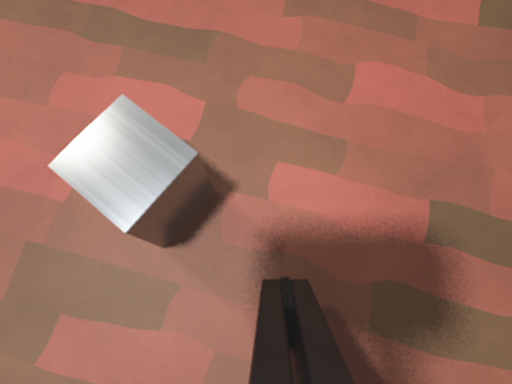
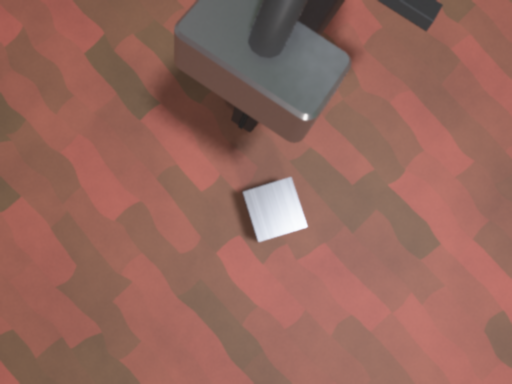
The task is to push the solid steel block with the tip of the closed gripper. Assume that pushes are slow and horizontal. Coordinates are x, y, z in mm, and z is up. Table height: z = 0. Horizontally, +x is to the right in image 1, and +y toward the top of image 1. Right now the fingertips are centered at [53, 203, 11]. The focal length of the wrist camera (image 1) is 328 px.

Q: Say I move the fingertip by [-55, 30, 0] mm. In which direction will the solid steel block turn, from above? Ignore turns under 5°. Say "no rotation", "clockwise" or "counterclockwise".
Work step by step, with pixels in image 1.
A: The push goes from [283, 296] to [126, 207].
In image 1, it goes mostly left.
The center of mass is at [145, 180]. Projected to the push's height, it's at [152, 187].
The push's line passes below the center of mass.
Pushing left, below the center of mass, turns it clockwise.
Answer: clockwise
